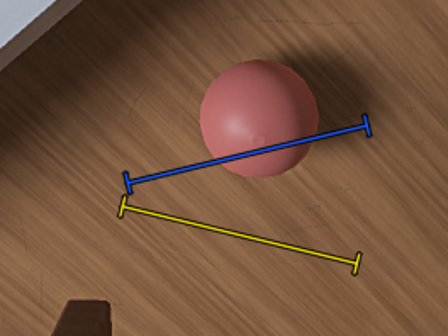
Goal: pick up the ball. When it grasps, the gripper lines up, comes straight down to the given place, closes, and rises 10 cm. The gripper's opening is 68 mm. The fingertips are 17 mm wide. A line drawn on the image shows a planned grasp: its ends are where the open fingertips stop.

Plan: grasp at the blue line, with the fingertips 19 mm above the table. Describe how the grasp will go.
It's held firmly, and lifts cleanly.
